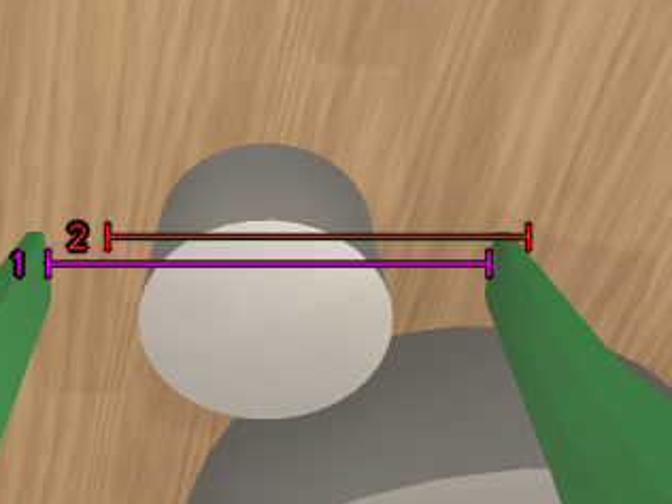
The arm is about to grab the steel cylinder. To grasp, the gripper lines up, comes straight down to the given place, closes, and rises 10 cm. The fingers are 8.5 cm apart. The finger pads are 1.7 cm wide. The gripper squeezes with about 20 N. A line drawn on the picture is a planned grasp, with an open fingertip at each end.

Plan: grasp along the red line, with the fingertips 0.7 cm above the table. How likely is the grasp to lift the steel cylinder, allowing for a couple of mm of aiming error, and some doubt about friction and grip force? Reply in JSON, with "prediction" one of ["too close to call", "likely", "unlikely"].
{"prediction": "likely"}
